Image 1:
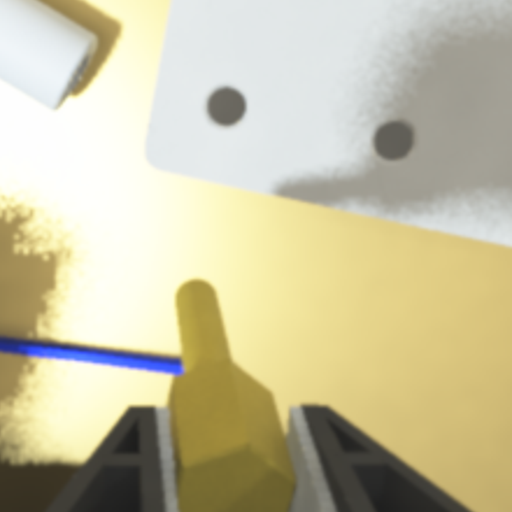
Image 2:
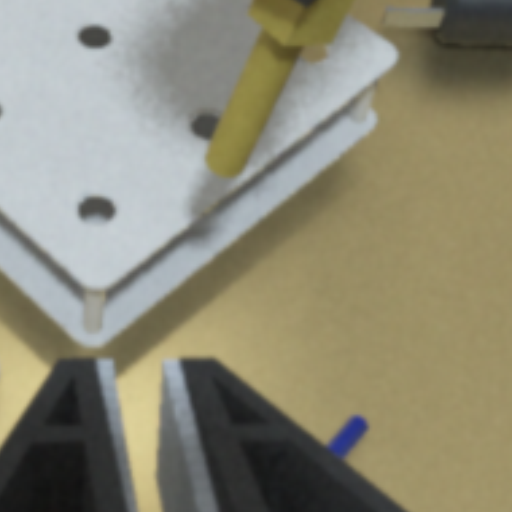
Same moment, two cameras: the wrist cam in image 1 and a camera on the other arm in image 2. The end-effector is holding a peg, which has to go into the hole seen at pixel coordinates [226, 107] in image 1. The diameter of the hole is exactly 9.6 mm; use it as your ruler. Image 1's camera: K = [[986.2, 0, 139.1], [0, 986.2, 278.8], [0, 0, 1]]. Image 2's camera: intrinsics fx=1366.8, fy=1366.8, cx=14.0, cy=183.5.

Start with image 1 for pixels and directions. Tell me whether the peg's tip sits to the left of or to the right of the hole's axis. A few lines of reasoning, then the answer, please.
Tip at (195, 297), hole at (226, 107)
Gap along the axis ≈ 48.1 mm
Pushed straight in, it lands at (206, 241)
Its miss has a component of 17.0 px left
Scale that way ≈ 4.1 px/mm
Offset = 17.0 / 4.1 = 4.1 mm
Answer: Left

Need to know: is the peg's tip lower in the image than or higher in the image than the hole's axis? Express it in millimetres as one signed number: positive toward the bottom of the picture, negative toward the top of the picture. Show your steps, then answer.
Tip at (195, 297), hole at (226, 107)
Gap along the axis ≈ 48.1 mm
Pushed straight in, it lands at (206, 241)
Its miss has a component of 134.5 px toward the bottom of the picture
Scale that way ≈ 4.05 px/mm
Offset = 134.5 / 4.05 = 33.2 mm
Answer: 33.2

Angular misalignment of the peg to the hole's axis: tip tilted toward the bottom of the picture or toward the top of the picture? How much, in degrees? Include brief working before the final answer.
Tip at (195, 297)
50 mm back along its center line: (219, 428)
If it were straight, that would be at (177, 391)
The difference has a component of 36.7 px toward the bottom of the picture
At about 5.95 px/mm, that's 36.7 / 5.95 = 6.2 mm
Its rear end leans asin(6.2 / 50) = 7° that way, so its tip points toward the top of the picture
Answer: Up, 7°
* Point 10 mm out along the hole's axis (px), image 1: (225, 111)
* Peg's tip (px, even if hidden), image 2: (224, 163)
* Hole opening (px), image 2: (96, 207)
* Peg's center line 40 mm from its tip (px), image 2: (286, 29)
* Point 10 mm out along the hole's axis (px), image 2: (98, 183)
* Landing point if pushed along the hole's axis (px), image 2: (200, 286)

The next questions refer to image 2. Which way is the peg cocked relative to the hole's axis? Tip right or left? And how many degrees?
Left, 10°

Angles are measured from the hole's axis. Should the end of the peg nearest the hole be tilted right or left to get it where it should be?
right
